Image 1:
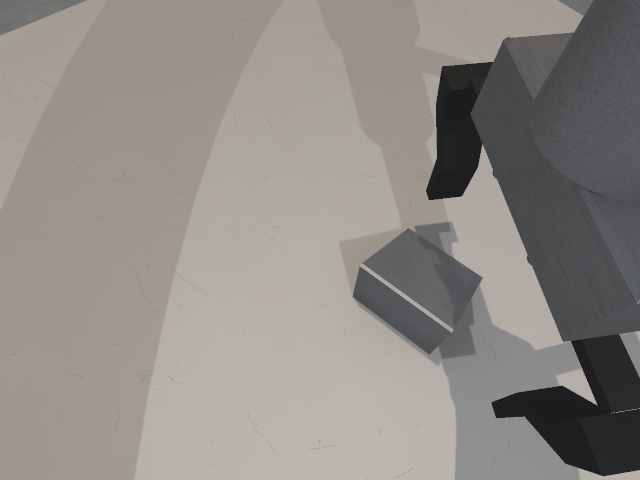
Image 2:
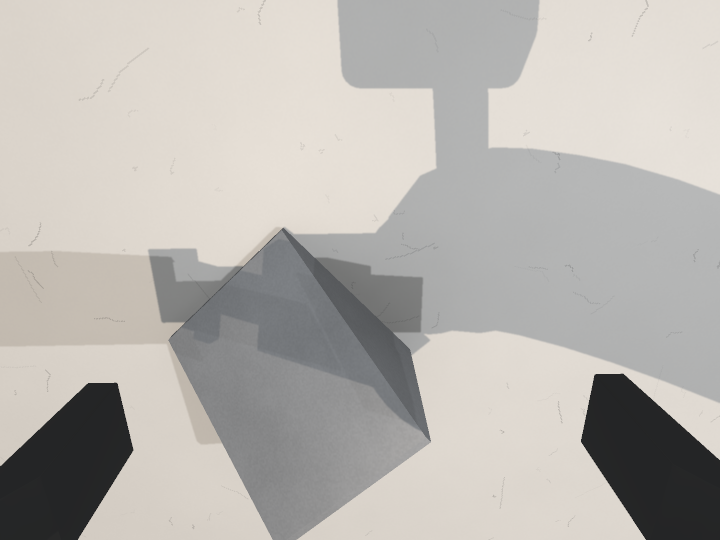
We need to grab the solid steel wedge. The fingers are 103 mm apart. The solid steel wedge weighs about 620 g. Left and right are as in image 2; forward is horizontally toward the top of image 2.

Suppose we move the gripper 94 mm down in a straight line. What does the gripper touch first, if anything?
The solid steel wedge
